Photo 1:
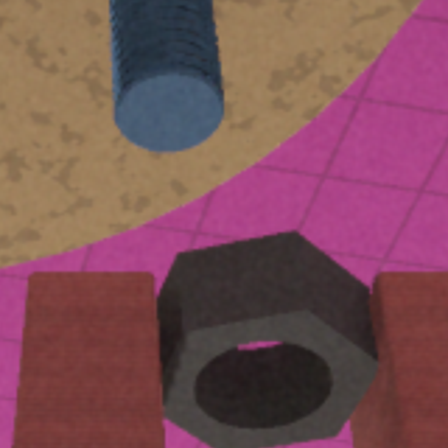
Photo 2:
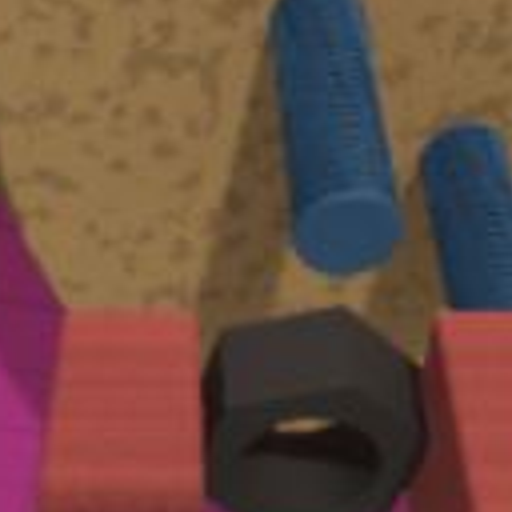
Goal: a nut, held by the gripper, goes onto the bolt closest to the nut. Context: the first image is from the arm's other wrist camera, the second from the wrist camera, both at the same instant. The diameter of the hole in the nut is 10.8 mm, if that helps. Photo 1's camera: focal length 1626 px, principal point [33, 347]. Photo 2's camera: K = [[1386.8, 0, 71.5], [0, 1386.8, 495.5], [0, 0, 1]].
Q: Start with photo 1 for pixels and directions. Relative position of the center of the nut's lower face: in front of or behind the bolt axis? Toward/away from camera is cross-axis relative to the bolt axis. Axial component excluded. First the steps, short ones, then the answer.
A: Photo 1: leading end at [253, 305], bolt at [169, 114]
Photo 2: leading end at [300, 385], bolt at [347, 237]
Let g be the gap along the axis, d the offset away from photo 1's camera, and s the offset to the right in photo 1
s ≈ 5.4 mm
In photo 1 it looks 15.9 mm out along the axis: 0.66 g + 0.75 d - 0.02 s = 15.9
In photo 2 it looks 10.7 mm out along the axis: 0.66 g - 0.75 d - 0.06 s = 10.7
Solving: g = 20.5 mm, d = 3.3 mm
=> Behind
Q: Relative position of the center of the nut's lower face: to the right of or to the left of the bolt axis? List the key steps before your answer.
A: Leading end at [253, 305], bolt at [169, 114]
Gap along the axis ≈ 20.4 mm
Pushed straight on, it lands at [233, 134]
Its miss has a component of 61.3 px to the right
Scale that way ≈ 11.37 px/mm
Offset = 61.3 / 11.37 = 5.4 mm
=> Right
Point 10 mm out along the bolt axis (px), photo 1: [176, 193]
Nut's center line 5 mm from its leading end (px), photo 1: [259, 352]
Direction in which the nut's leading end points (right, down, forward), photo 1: [0.00, -0.76, 0.65]
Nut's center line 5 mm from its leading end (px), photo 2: [305, 432]
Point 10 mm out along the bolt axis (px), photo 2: [358, 315]
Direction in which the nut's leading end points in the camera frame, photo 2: [0.03, -0.78, 0.63]
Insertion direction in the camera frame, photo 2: [0.03, -0.78, 0.63]
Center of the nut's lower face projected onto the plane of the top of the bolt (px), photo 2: [284, 216]
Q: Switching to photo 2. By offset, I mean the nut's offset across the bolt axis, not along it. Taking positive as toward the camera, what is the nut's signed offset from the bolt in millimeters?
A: +3.5 mm
